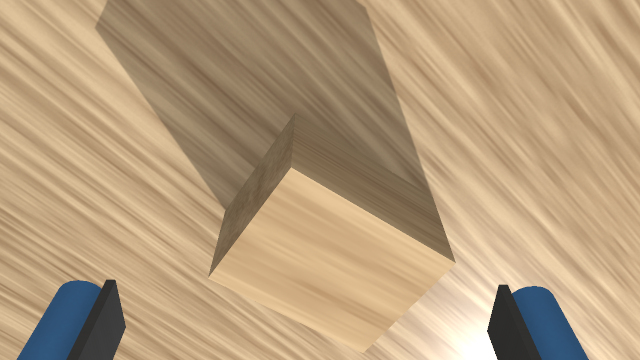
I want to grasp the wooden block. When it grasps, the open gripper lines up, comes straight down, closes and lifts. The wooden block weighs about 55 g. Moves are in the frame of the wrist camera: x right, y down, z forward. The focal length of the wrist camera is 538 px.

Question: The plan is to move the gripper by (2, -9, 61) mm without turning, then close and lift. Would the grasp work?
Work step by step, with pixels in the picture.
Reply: Open fingertips: (195, 234) and (441, 238)
Their height above the table: 12 mm
Way in: clear.
The fingers overlap it by 24 mm from their tips.
Width at the pads: 70 mm
Once gripped, the pads press on it about 15° from head-on.
Weight: about 55 g
Center of mass: (329, 234), 6 mm horizontally from the middle of where it's gripped
The pads can hold that.
Answer: Yes

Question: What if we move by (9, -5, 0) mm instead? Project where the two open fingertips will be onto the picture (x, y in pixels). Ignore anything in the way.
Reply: (161, 278) and (531, 283)
